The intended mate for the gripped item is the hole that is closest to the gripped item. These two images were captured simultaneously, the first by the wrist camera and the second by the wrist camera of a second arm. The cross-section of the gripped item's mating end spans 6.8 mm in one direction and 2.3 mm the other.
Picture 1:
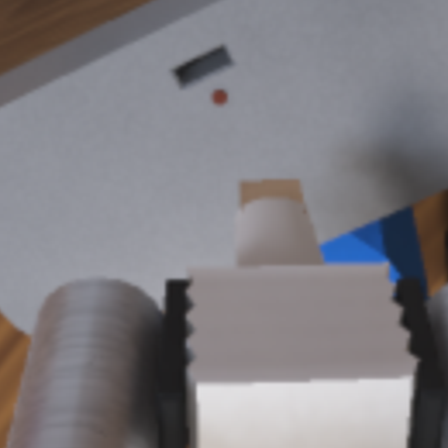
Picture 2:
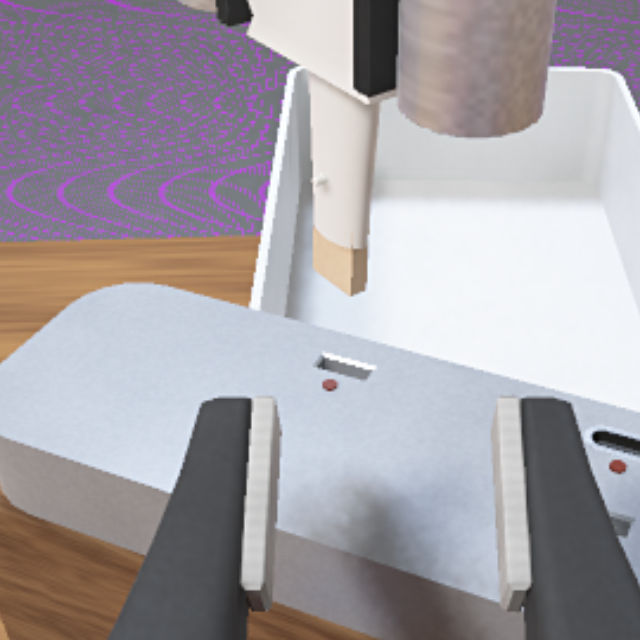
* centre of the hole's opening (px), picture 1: (203, 66)
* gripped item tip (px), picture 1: (269, 188)
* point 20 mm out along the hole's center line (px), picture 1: (199, 135)
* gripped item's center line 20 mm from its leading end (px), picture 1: (282, 279)
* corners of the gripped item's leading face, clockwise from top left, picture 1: (238, 180), (299, 178), (299, 196), (238, 198)
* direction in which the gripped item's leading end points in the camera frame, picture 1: [-0.02, -0.41, 0.91]
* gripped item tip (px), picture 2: (339, 280)
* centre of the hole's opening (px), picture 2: (344, 366)
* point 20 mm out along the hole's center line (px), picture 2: (342, 235)
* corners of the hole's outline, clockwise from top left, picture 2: (324, 354), (372, 367), (365, 378), (316, 365)
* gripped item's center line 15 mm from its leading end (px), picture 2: (342, 158)
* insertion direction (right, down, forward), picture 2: [-0.01, 0.75, 0.66]
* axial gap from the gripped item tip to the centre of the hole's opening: 20 mm
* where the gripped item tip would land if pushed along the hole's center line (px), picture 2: (342, 415)
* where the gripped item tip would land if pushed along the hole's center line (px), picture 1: (264, 114)
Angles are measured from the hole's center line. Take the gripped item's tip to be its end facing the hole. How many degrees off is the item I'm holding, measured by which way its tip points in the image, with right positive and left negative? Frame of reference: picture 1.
-2°
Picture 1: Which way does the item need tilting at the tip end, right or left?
Right
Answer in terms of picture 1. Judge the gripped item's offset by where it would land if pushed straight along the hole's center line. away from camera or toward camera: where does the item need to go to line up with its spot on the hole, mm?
toward camera, 7 mm
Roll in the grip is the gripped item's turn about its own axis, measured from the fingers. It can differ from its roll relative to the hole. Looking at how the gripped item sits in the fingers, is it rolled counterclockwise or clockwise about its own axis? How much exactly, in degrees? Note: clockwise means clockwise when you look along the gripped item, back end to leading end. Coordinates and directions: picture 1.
0°
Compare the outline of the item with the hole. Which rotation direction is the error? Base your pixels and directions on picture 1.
Clockwise
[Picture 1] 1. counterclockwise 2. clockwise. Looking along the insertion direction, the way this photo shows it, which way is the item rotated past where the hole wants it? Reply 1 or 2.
2
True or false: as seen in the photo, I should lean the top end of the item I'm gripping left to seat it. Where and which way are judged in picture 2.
True
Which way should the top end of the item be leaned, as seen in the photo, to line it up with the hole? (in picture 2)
Left
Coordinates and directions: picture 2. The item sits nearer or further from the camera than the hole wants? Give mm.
Nearer, 10 mm.
